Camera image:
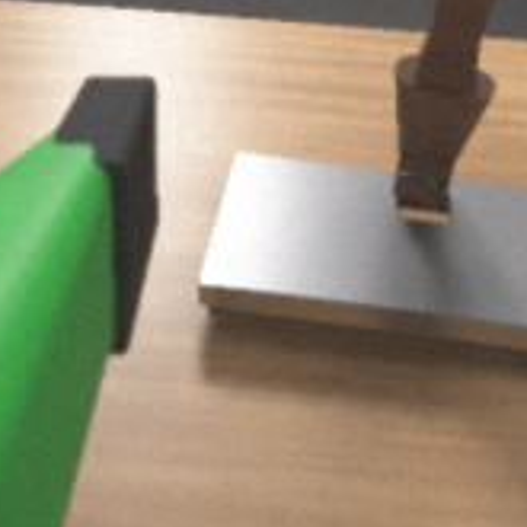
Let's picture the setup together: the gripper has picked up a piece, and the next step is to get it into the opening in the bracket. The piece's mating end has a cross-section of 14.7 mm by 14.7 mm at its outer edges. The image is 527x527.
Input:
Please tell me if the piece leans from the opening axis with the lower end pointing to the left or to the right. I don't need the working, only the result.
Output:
Left
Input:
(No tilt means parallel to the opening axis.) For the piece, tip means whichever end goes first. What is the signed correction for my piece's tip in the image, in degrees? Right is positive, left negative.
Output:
5°
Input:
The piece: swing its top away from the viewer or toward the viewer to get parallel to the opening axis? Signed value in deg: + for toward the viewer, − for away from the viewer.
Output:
-9
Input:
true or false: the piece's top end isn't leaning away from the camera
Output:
true
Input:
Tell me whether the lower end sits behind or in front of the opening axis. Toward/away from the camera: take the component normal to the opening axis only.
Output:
Behind
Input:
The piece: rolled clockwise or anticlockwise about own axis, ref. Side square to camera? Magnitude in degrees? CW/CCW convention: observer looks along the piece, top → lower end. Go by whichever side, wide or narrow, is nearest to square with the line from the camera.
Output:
Can't tell exactly from this view: probably between 4° clockwise and 25° anticlockwise. I'd look again from closer, or from another side.
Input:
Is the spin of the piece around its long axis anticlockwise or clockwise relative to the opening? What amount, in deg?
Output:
Hard to tell from this view: probably between 21° clockwise and 7° anticlockwise. A closer look or another angle would help.
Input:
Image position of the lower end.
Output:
(419, 185)
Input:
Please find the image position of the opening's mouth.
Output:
(424, 205)
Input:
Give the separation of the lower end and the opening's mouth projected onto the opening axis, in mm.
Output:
1.9 mm
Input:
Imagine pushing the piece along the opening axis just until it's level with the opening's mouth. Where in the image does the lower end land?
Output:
(418, 191)
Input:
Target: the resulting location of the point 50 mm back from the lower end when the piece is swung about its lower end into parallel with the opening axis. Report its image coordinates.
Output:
(439, 21)
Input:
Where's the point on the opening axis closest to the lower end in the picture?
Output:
(425, 199)
